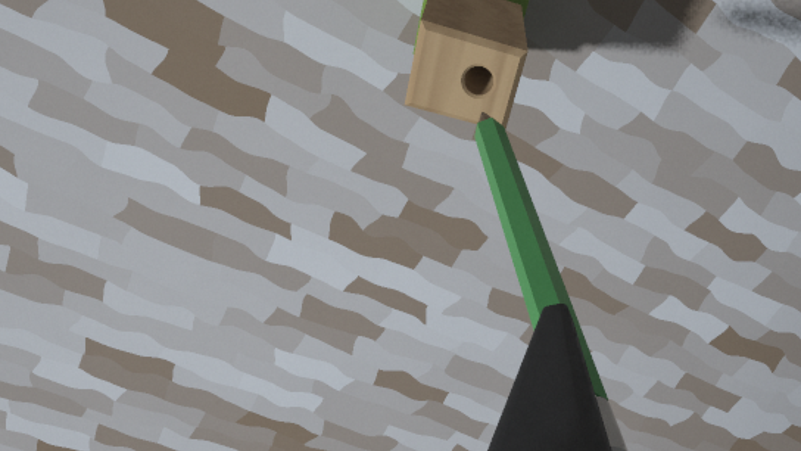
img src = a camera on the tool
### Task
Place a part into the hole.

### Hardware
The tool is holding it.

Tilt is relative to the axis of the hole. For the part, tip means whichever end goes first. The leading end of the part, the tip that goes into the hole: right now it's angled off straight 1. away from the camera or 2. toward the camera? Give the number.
2

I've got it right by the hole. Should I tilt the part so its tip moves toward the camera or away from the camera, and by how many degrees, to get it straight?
Tip away from the camera, 4°

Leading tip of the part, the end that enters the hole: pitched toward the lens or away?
Toward the lens

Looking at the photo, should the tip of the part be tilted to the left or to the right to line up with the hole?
To the right.

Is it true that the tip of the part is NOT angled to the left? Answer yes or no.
no

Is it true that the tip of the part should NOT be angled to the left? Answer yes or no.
yes

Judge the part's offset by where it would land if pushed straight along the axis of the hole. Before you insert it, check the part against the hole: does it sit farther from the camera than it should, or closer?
Farther

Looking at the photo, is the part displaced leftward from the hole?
No
